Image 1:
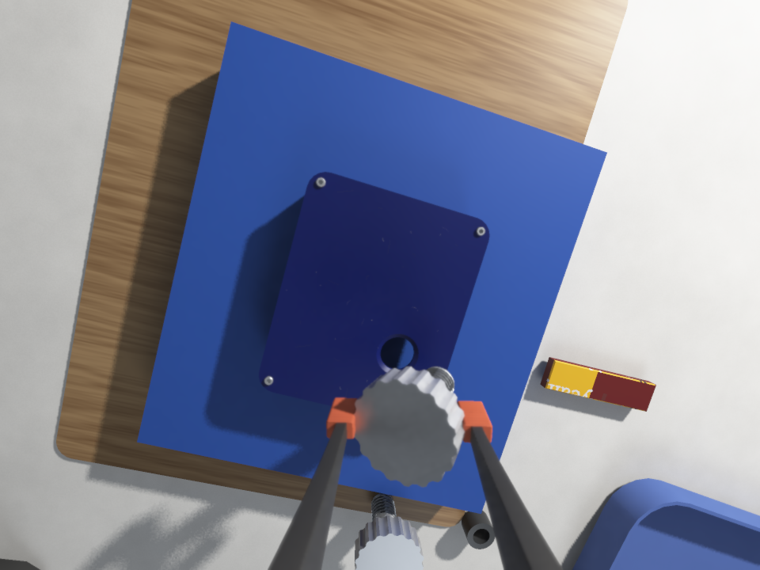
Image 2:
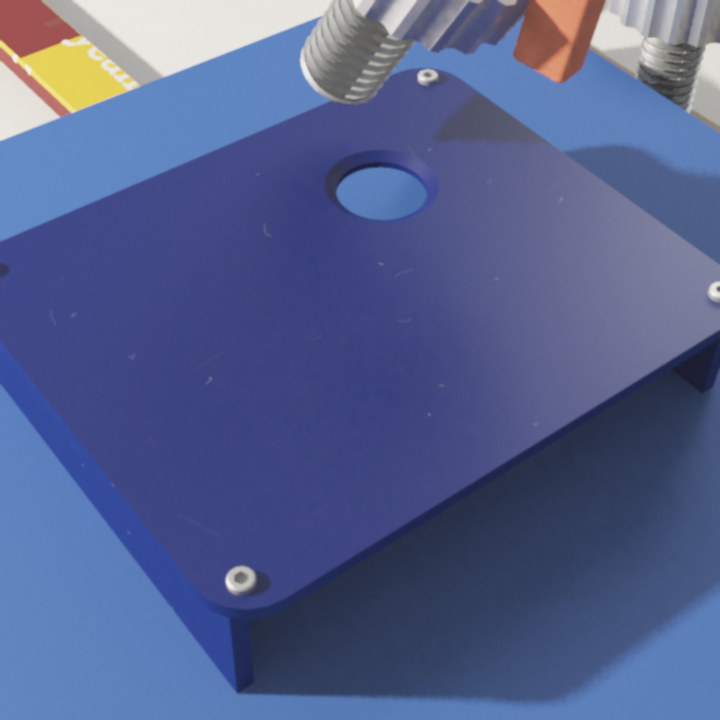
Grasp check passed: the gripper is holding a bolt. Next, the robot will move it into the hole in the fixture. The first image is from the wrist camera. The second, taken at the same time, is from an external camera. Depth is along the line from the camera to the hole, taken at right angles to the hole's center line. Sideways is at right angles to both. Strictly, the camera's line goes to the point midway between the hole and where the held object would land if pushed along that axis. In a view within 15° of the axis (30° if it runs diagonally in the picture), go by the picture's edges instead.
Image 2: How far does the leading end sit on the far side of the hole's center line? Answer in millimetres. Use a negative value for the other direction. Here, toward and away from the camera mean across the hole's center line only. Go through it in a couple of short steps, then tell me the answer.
Image 2: leading end at (338, 70), hole at (381, 184)
Image 1: leading end at (438, 382), hole at (397, 354)
Let g be the gap along the axis, d the offset away from image 2's camera, and s the offset to the right in image 2
s ≈ -8.3 mm
In image 2 it looks 20.3 mm out along the axis: 0.78 g + 0.62 d + 0.01 s = 20.3
In image 1 it looks 18.2 mm out along the axis: 0.35 g + 0.9 d + 0.25 s = 18.2
Solving: g = 11.9 mm, d = 17.9 mm
Answer: 17.9

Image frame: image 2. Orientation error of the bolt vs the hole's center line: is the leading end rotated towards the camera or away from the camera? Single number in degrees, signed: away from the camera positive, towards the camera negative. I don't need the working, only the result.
18

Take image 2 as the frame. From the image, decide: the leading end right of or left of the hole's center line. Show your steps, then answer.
Leading end at (338, 70), hole at (381, 184)
Gap along the axis ≈ 11.9 mm
Pushed straight in, it lands at (338, 124)
Its miss has a component of 44.8 px left
Scale that way ≈ 5.41 px/mm
Offset = 44.8 / 5.41 = 8.3 mm
Answer: left
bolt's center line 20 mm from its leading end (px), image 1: (424, 401)
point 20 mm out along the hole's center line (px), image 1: (403, 370)
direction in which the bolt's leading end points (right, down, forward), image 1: [0.43, -0.13, 0.90]
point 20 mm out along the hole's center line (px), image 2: (385, 91)
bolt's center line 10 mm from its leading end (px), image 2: (361, 38)
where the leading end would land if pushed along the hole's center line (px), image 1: (432, 372)
